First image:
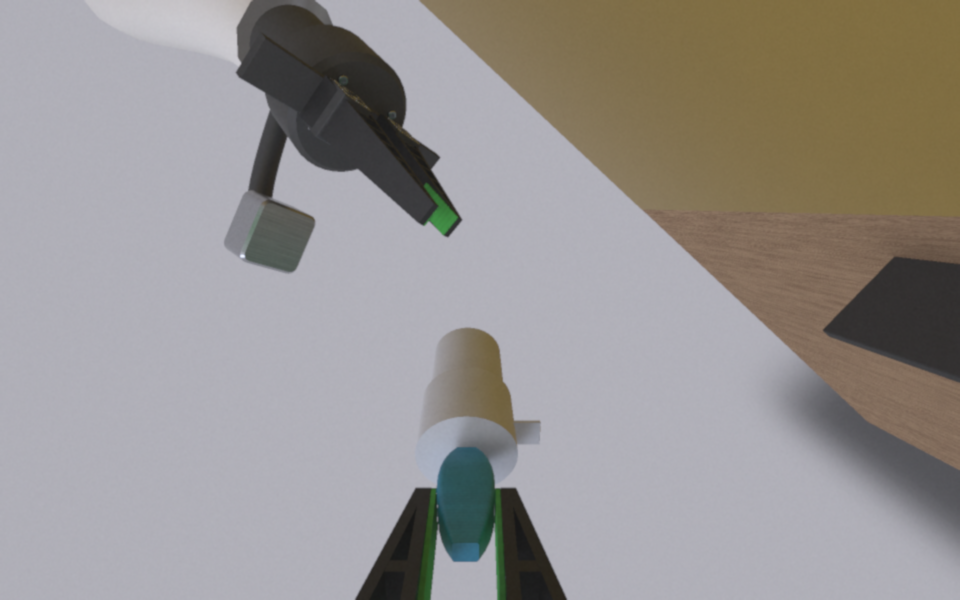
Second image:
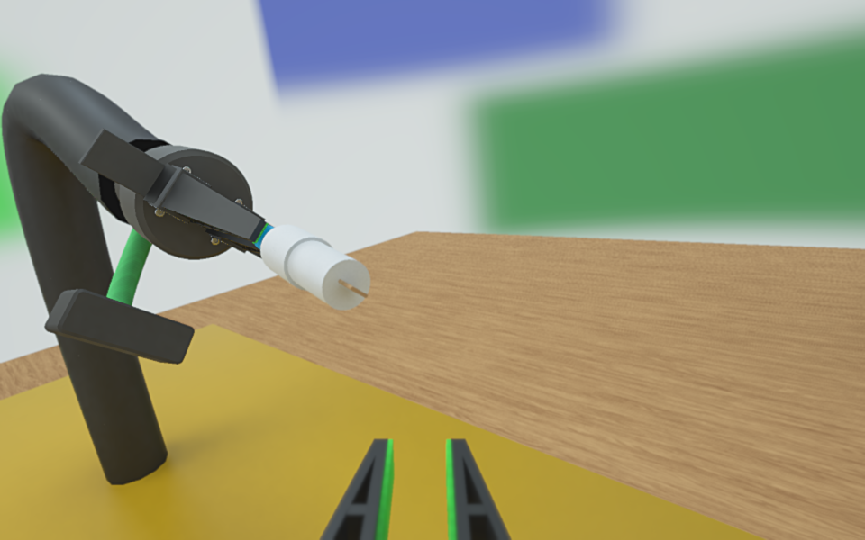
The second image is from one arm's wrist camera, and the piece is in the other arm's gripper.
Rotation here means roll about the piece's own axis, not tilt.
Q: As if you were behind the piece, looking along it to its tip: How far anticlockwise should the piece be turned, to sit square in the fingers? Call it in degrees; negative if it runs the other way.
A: 0

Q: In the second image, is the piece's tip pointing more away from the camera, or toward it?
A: Toward
